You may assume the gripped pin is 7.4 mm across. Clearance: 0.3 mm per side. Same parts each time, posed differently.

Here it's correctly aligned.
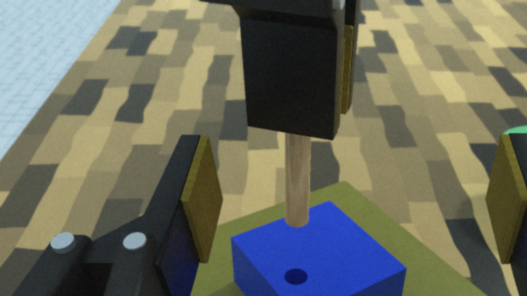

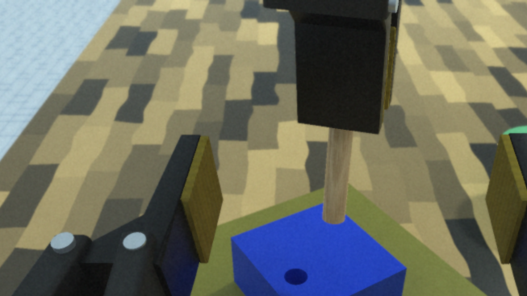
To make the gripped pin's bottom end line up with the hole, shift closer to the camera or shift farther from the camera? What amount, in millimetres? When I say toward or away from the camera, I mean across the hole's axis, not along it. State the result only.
closer, 5.9 mm

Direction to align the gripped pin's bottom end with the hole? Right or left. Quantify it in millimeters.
left, 11.7 mm

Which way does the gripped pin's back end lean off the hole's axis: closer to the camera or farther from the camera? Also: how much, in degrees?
farther, 6.4°

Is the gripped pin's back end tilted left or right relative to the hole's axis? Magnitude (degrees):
right, 1.4°
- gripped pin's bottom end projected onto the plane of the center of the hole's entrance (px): (330,266)

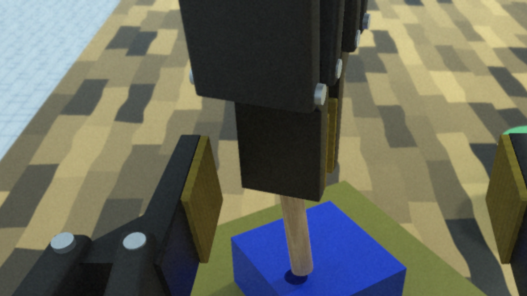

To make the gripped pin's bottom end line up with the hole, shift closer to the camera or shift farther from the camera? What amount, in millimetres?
closer, 0.4 mm

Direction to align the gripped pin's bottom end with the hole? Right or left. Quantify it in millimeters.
left, 2.1 mm

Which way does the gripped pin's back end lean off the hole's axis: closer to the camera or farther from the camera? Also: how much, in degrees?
farther, 3.5°

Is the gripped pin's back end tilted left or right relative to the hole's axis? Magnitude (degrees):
left, 7.6°
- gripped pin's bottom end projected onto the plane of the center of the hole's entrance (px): (302,275)

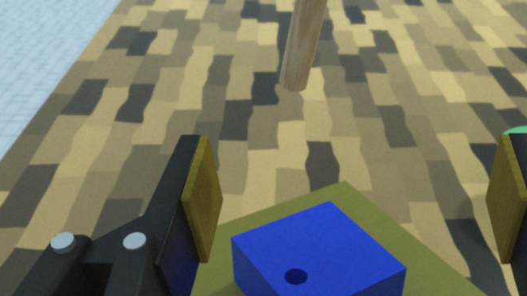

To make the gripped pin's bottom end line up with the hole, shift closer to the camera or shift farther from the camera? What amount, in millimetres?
closer, 0.6 mm

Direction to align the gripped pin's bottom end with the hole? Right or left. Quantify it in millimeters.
right, 1.5 mm

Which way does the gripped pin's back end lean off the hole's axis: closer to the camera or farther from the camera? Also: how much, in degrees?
closer, 12.2°

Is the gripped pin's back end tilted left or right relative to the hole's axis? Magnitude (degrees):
right, 10.0°
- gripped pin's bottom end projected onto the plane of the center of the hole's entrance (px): (291,275)

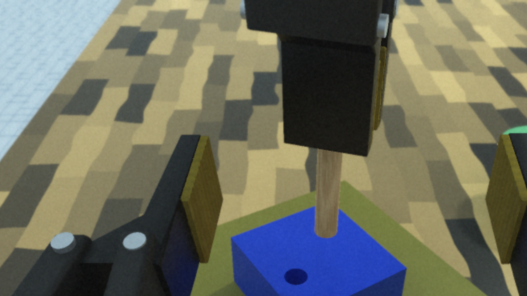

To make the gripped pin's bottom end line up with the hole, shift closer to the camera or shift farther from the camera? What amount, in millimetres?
closer, 2.5 mm

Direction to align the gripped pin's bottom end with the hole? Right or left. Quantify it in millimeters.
left, 9.3 mm

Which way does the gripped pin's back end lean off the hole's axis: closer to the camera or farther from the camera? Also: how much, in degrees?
0.0°

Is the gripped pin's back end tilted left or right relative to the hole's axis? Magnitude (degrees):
0.0°
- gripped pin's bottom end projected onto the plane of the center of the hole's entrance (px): (323,272)
